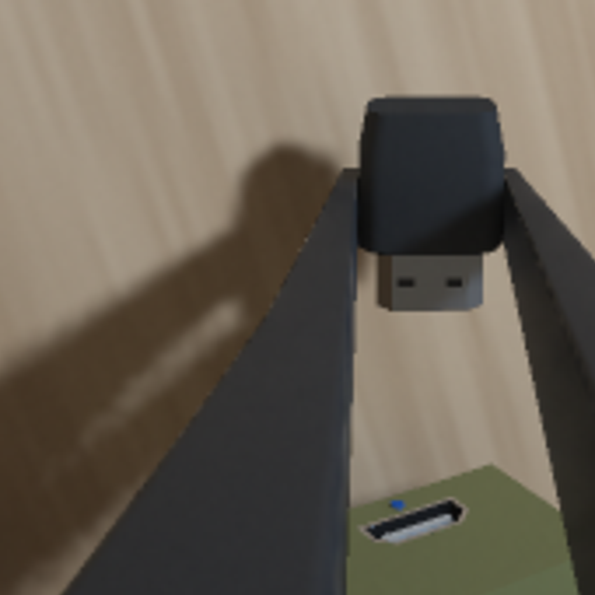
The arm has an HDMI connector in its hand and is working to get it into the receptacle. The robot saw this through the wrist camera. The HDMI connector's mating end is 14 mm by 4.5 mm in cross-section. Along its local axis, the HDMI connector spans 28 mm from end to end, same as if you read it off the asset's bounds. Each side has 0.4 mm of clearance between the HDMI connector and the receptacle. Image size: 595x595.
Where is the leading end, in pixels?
(429, 305)
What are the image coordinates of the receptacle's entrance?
(418, 522)
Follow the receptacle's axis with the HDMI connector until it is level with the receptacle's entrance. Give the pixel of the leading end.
(424, 524)
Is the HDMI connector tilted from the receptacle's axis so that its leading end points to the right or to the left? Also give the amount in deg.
Right, 0.3°
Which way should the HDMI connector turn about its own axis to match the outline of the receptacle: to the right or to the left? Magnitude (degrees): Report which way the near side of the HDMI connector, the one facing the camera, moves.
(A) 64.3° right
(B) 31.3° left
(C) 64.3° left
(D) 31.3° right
D
